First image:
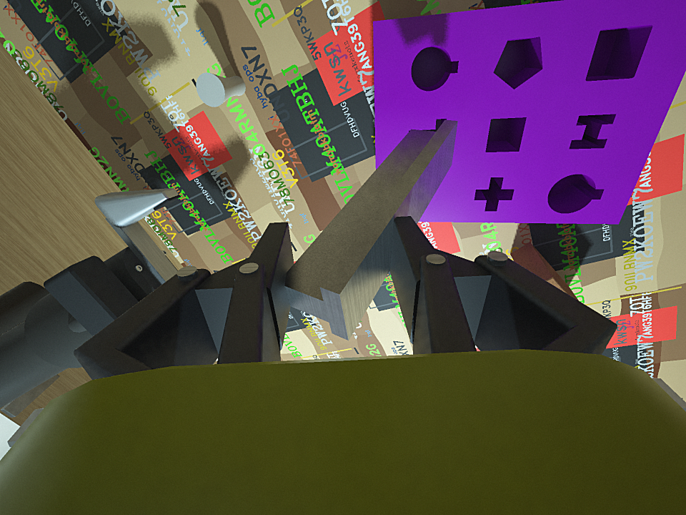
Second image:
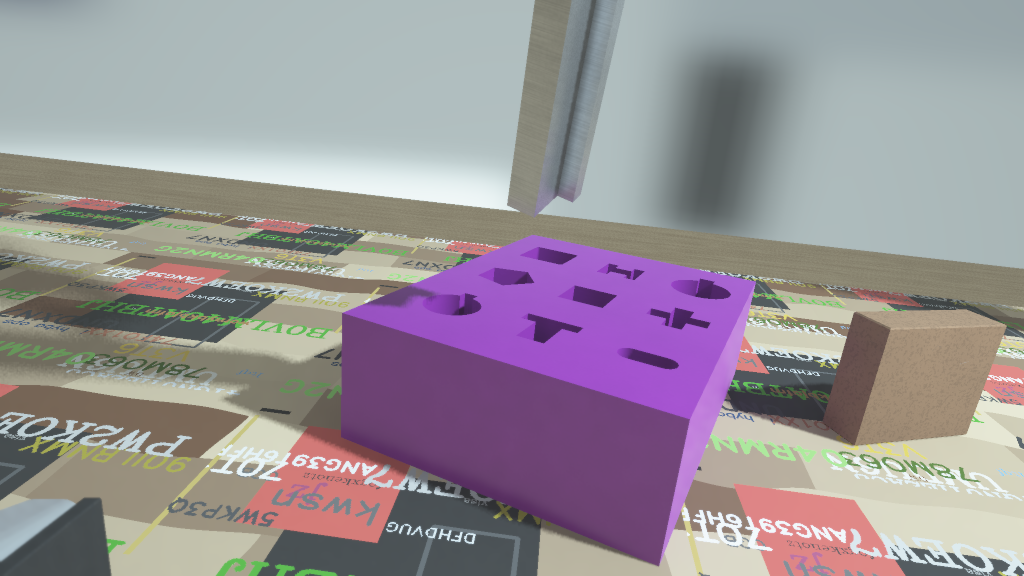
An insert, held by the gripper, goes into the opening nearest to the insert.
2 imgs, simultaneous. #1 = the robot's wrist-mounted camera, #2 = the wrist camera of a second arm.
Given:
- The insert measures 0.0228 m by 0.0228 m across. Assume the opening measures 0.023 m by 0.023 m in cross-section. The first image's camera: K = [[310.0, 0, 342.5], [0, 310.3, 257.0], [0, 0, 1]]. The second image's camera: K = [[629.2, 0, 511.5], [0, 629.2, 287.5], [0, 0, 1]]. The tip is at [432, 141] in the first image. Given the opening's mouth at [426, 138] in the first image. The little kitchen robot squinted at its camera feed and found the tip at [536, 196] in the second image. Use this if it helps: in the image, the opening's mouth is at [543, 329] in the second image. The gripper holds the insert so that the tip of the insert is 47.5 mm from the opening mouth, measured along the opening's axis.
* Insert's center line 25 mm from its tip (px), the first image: [415, 164]
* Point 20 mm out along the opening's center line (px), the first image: [427, 145]
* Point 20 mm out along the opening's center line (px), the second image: [549, 277]
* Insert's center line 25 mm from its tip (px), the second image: [548, 131]
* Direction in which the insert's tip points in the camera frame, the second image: [-0.12, 0.74, 0.67]
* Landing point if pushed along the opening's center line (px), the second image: [523, 323]
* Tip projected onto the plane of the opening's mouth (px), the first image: [427, 125]

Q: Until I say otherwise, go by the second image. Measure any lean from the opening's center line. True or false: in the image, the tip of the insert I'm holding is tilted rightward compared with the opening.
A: False

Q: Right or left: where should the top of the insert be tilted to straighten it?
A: left

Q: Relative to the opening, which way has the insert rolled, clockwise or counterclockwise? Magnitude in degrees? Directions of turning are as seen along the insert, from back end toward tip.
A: 2 degrees clockwise

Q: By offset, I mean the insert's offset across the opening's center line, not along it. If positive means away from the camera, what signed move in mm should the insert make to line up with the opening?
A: -3 mm

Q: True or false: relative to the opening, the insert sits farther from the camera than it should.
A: True

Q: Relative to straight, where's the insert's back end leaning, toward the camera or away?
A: It's leaning toward the camera.

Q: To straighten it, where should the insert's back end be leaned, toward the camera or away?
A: It should be leaned away from the camera.

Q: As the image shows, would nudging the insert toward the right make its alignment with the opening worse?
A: No

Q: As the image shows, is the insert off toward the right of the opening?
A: No
